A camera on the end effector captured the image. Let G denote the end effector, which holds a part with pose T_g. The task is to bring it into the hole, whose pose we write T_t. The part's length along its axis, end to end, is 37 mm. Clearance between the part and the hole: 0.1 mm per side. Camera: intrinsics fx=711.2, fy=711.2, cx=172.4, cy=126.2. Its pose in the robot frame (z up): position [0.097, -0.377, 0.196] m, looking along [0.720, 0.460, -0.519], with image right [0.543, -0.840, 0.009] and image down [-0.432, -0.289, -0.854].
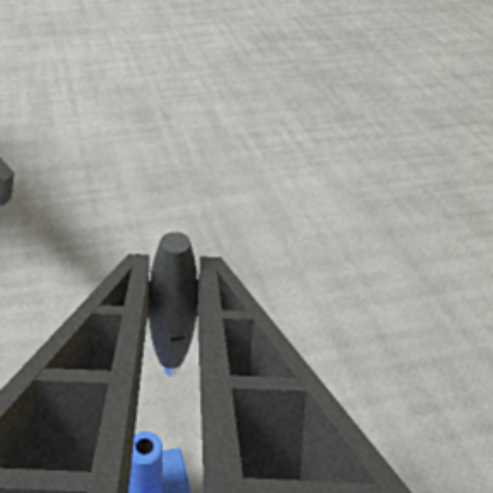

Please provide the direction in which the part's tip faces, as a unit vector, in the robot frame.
[0.02, 0.03, -1.00]
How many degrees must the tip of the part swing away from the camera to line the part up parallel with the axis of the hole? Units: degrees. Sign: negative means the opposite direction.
-2
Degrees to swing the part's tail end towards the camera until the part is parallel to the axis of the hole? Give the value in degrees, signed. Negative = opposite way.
-2
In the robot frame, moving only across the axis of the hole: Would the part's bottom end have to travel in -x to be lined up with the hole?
yes
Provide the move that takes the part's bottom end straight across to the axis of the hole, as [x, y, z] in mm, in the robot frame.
[-1.7, 6.0, 0.0]
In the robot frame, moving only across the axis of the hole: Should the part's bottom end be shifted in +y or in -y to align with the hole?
+y
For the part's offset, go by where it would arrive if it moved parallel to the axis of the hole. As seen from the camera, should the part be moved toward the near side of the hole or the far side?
far
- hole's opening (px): (144, 446)
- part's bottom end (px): (170, 371)
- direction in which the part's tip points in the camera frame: [-0.03, 0.83, 0.55]
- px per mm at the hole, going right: 4.2
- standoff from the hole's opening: 28.3 mm
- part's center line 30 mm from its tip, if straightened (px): (171, 265)
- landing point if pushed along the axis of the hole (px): (169, 453)
